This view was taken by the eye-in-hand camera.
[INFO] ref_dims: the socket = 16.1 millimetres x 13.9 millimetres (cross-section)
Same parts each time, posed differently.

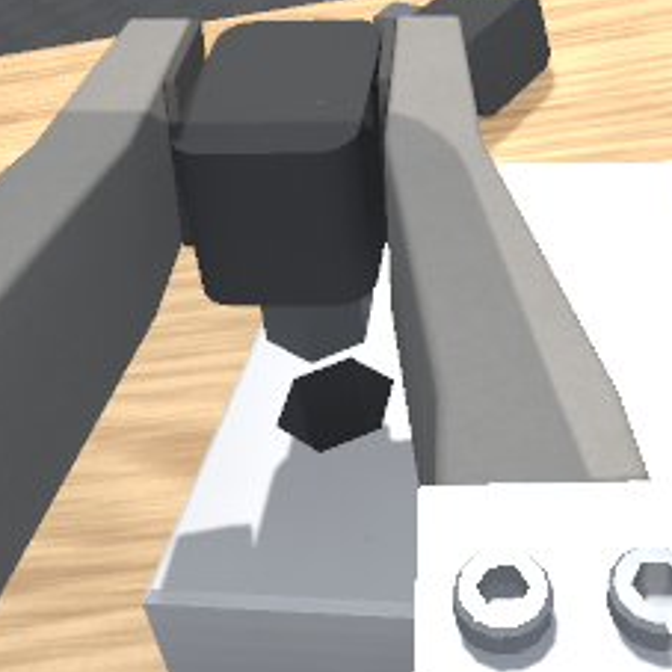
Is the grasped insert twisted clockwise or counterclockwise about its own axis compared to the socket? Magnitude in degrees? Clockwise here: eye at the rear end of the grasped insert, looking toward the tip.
5° counterclockwise

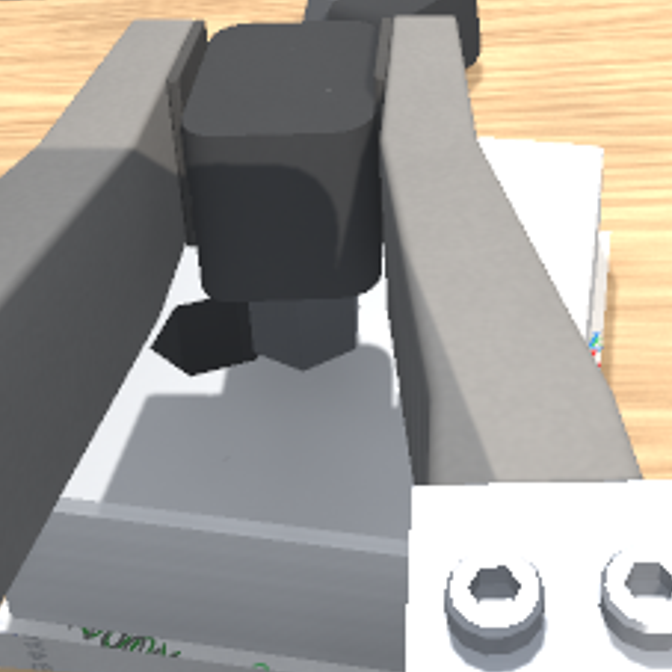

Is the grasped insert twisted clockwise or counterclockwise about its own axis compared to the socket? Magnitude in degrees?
12° counterclockwise

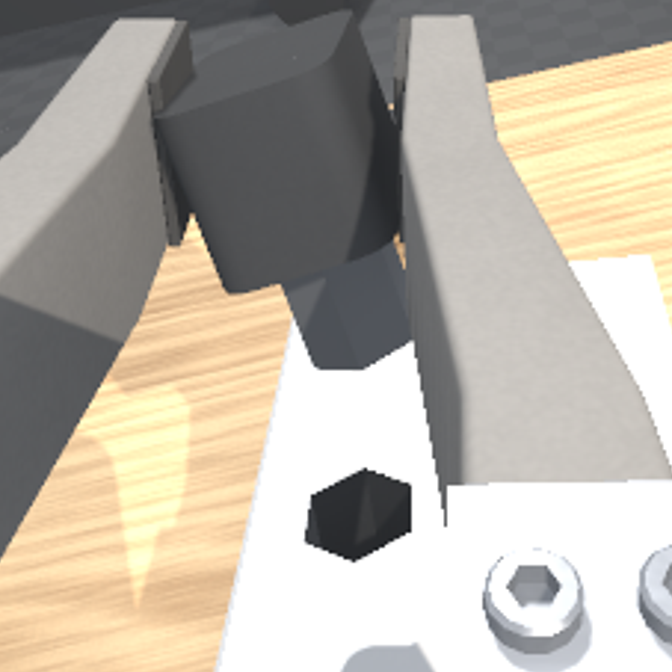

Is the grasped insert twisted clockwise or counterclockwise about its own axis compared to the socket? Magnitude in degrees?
0°

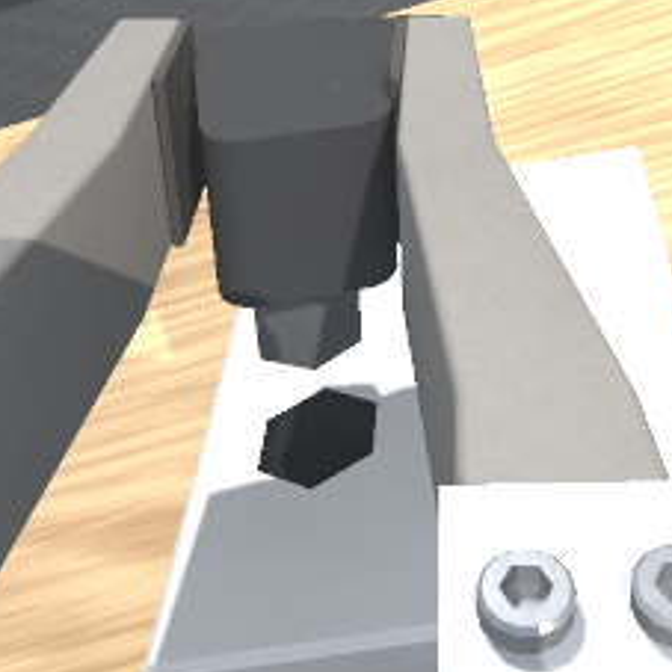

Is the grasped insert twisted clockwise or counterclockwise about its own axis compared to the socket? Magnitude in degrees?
14° counterclockwise

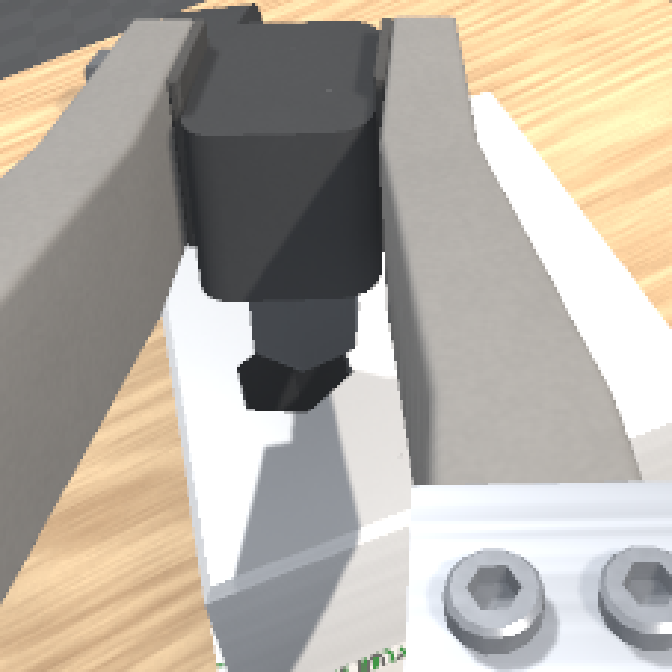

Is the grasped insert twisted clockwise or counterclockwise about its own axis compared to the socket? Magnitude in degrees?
17° clockwise

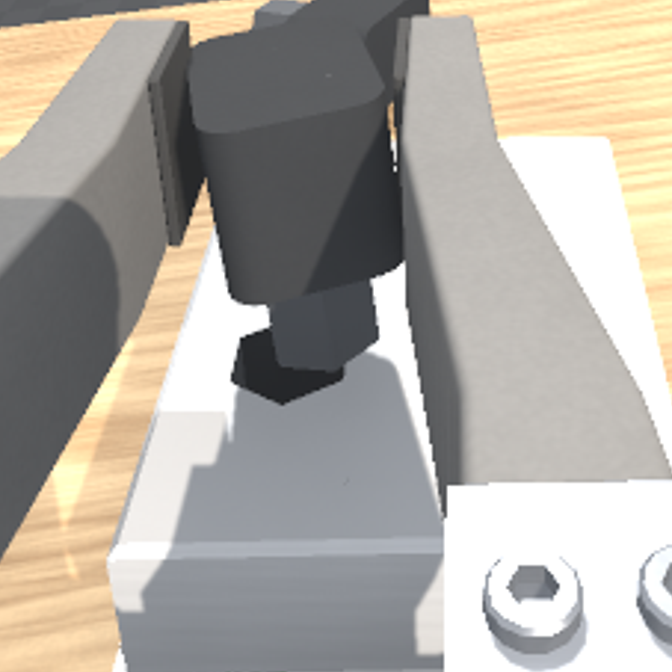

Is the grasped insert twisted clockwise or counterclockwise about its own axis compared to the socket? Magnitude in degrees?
15° counterclockwise
